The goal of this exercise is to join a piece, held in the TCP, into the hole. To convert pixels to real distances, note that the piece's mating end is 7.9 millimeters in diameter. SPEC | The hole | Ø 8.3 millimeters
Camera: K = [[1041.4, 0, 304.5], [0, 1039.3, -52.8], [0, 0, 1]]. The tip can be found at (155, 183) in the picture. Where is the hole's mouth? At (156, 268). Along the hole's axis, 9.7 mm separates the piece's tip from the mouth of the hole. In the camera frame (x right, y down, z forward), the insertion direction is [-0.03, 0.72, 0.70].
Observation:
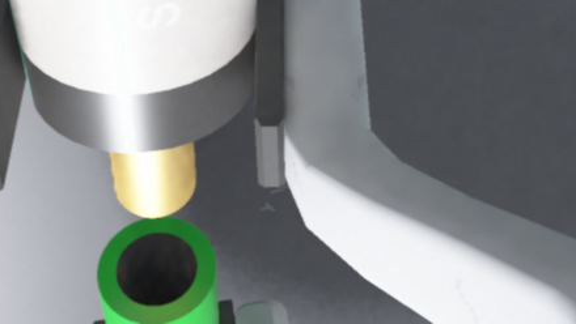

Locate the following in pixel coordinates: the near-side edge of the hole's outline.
(161, 305)

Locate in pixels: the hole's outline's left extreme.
(115, 275)

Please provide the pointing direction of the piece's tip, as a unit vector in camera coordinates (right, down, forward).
[-0.05, 0.71, 0.70]

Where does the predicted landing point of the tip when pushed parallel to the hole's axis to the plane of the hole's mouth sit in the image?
(161, 235)

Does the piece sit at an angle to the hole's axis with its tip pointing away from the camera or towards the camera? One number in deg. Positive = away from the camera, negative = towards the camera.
0.4

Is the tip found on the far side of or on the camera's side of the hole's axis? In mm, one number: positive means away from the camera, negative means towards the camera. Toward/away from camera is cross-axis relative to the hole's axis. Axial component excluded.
4

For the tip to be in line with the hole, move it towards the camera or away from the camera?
towards
